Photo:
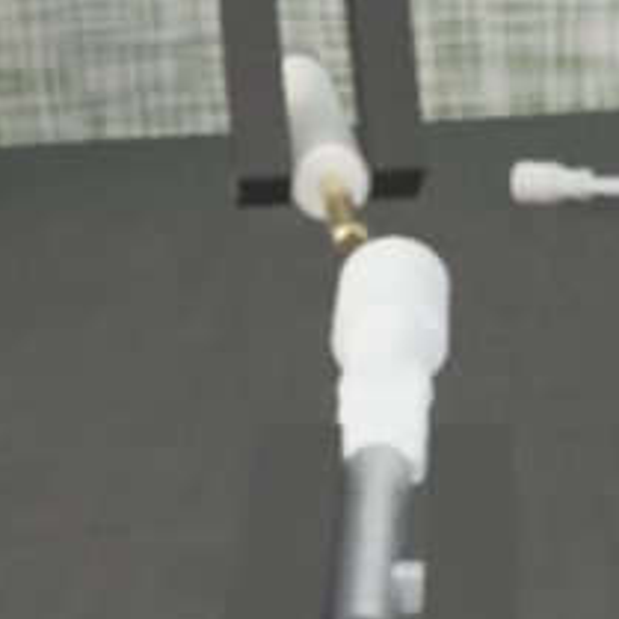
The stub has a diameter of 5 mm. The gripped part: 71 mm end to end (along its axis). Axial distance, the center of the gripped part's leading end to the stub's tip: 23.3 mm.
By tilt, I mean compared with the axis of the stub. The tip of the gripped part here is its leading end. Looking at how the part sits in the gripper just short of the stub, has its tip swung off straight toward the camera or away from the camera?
Its tip has swung 2° toward the camera.

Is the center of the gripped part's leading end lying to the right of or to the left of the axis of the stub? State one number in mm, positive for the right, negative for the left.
3.5

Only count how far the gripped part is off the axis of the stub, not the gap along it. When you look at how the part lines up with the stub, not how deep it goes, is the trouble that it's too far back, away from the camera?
No

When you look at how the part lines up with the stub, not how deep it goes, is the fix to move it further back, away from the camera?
Yes

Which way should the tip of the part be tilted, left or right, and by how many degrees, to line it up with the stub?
Left, 12 degrees

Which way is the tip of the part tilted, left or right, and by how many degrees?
Right, 12 degrees

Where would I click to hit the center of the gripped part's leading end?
[394, 285]

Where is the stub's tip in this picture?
[351, 243]

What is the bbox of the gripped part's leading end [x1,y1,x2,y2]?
[342, 238, 447, 331]

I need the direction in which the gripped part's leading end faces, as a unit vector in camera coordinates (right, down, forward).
[0.02, -0.52, 0.85]

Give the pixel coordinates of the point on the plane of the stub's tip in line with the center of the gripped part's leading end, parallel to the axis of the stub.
[370, 222]

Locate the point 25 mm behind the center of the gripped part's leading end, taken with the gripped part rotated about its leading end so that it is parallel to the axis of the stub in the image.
[426, 367]

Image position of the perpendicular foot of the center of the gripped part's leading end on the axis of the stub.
[374, 307]
